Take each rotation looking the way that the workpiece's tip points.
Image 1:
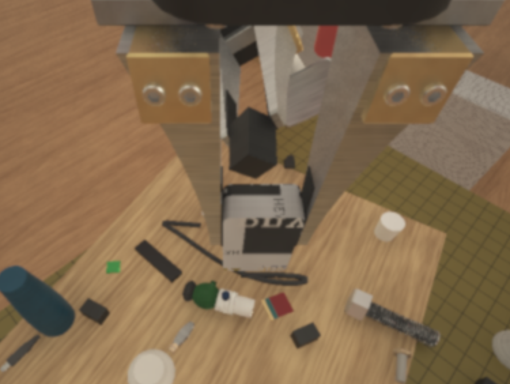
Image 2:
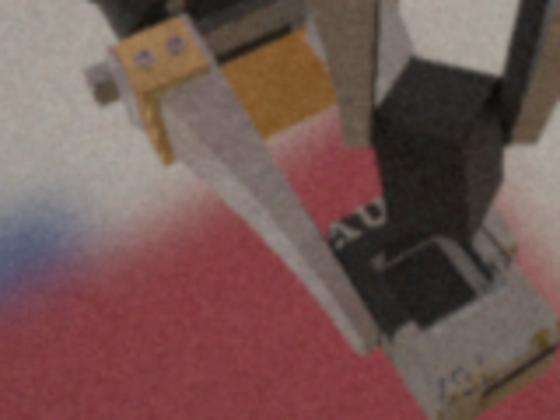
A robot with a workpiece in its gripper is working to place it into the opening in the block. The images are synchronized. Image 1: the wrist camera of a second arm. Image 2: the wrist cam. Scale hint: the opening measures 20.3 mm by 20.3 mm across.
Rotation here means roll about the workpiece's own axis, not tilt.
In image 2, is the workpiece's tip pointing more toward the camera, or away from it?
away
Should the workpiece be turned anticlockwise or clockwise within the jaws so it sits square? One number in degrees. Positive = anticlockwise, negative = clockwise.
28
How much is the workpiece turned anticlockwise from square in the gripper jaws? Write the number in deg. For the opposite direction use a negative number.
-28
